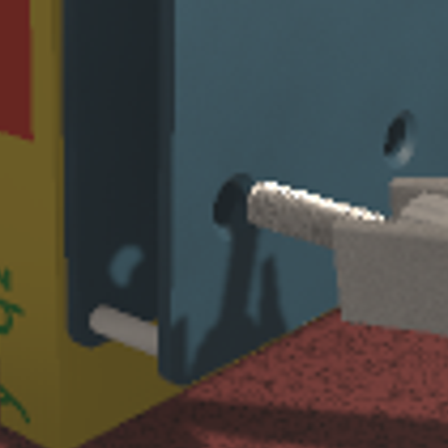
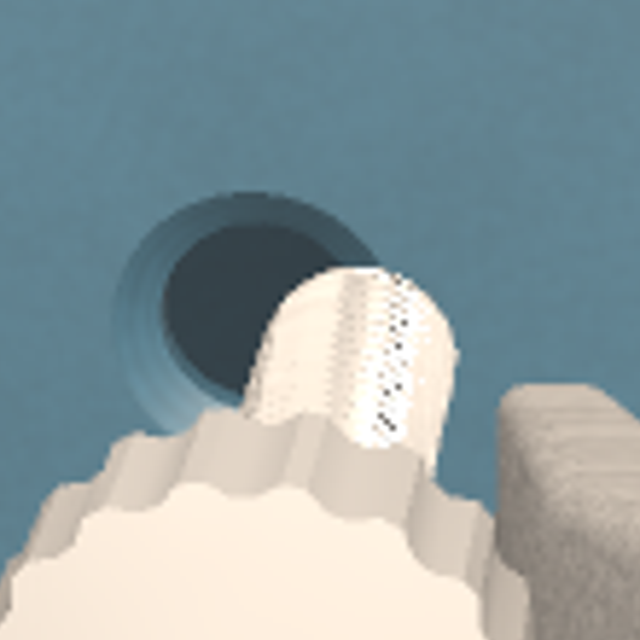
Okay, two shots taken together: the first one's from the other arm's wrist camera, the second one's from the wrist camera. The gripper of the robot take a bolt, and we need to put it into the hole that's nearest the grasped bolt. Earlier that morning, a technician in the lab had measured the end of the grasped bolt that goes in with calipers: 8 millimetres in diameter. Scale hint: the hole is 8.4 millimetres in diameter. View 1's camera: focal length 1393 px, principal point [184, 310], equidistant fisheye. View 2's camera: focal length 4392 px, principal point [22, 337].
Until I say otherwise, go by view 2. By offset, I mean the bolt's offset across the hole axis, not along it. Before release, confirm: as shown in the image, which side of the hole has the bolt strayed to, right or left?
Right

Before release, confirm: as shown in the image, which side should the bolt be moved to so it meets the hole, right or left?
Left
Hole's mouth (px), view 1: [235, 206]
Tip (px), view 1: [259, 202]
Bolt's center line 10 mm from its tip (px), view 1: [306, 217]
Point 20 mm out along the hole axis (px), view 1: [331, 236]
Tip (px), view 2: [360, 354]
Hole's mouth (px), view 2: [255, 330]
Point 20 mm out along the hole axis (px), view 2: [189, 514]
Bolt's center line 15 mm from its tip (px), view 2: [320, 492]
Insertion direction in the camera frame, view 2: [0.17, -0.34, 0.92]
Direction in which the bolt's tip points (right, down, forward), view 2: [0.17, -0.34, 0.92]
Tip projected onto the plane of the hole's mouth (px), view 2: [364, 340]
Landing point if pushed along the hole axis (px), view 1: [251, 200]
